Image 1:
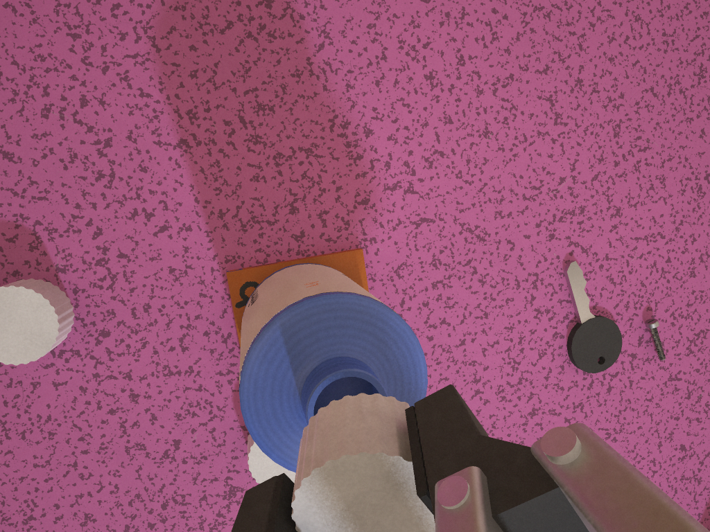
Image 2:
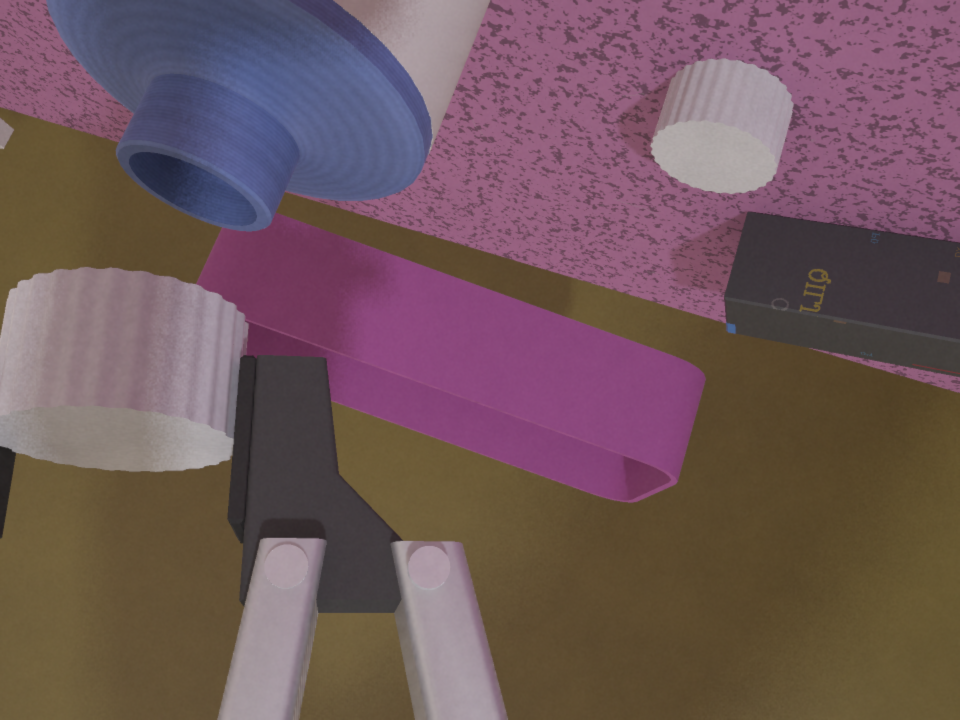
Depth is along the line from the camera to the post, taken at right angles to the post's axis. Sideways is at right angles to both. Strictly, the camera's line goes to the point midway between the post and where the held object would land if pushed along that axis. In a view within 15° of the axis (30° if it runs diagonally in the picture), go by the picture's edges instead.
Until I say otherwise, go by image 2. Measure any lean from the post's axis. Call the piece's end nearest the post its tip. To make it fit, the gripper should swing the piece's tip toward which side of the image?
Right
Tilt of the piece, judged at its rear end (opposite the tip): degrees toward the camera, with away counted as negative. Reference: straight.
12°
